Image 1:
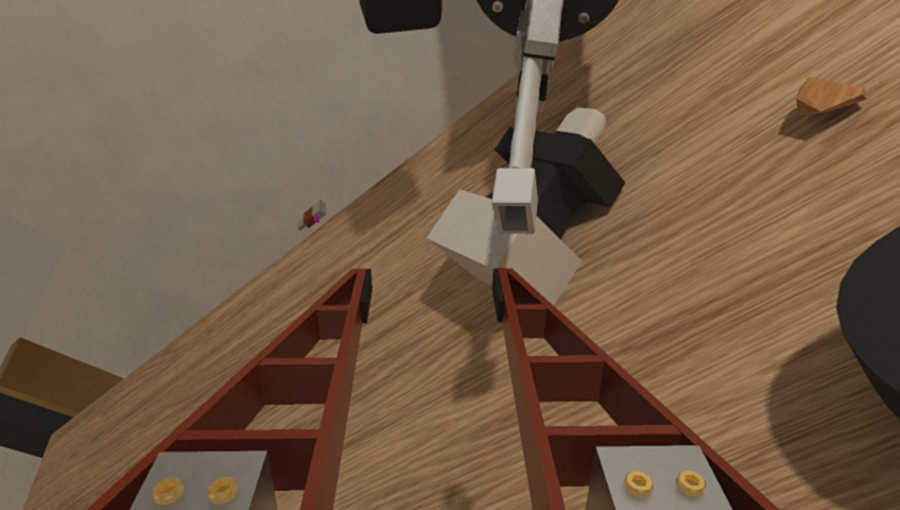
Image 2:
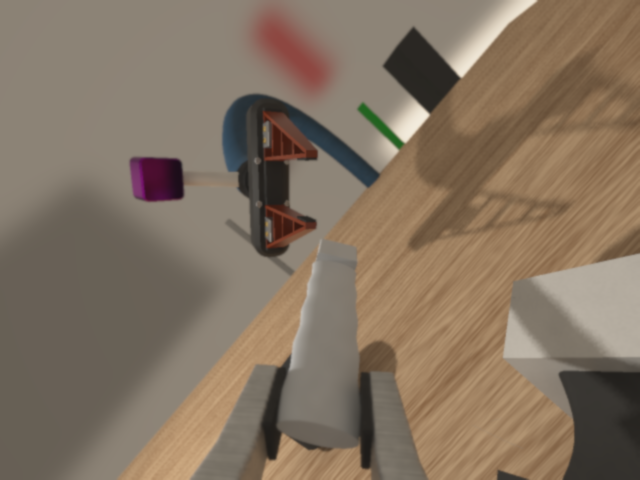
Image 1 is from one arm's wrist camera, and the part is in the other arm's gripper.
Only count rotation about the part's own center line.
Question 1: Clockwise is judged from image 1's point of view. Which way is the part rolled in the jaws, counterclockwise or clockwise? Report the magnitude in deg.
counterclockwise, 13°

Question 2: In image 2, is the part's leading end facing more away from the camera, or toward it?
away

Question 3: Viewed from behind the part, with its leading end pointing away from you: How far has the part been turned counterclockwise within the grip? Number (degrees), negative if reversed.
-13
